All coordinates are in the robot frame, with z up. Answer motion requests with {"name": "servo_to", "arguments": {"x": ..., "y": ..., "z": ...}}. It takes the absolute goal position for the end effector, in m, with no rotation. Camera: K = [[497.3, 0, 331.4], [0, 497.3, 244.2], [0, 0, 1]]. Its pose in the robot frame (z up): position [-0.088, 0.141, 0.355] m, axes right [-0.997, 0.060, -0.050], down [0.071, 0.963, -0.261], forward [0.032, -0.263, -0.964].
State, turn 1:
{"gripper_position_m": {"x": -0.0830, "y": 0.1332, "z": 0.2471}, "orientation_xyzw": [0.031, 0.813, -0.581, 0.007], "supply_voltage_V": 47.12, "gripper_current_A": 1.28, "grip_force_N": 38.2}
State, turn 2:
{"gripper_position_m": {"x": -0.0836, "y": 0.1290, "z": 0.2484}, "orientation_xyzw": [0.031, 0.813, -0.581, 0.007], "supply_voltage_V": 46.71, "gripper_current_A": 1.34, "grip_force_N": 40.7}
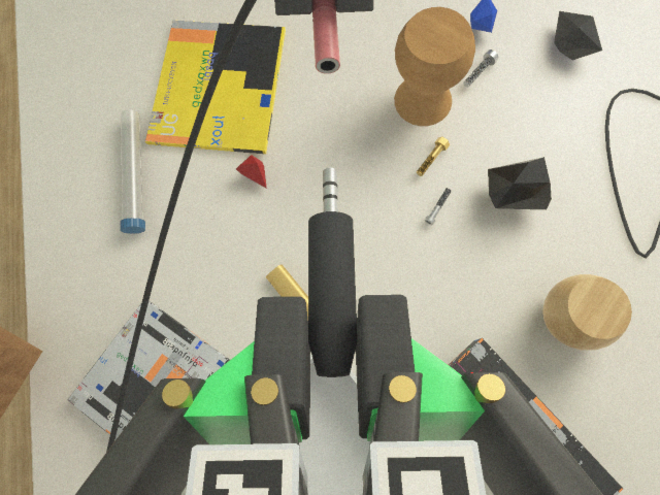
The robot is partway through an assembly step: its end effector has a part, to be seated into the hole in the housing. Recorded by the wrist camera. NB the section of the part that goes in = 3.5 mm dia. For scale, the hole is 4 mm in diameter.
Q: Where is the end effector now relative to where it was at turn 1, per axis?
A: {"x": -0.0006, "y": -0.0042, "z": 0.0013}

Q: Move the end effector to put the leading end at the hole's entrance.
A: {"name": "servo_to", "arguments": {"x": -0.0848, "y": 0.0999, "z": 0.2486}}
